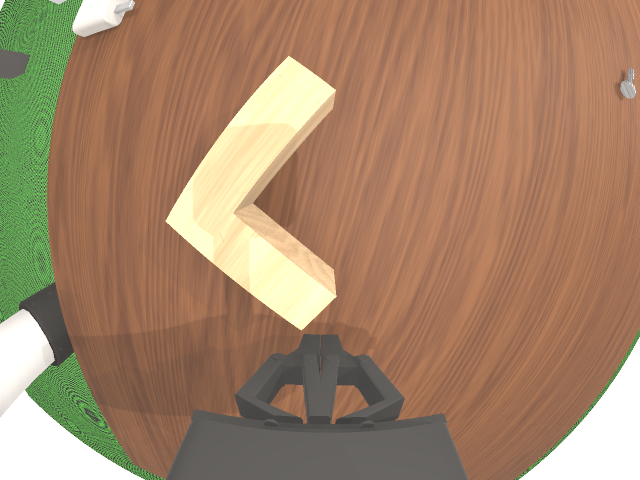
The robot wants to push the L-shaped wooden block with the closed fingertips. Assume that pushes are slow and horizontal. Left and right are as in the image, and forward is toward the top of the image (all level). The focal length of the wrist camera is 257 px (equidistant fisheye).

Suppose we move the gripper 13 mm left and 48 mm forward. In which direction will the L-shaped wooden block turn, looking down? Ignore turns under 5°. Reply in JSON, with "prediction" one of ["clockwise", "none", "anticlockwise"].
{"prediction": "none"}
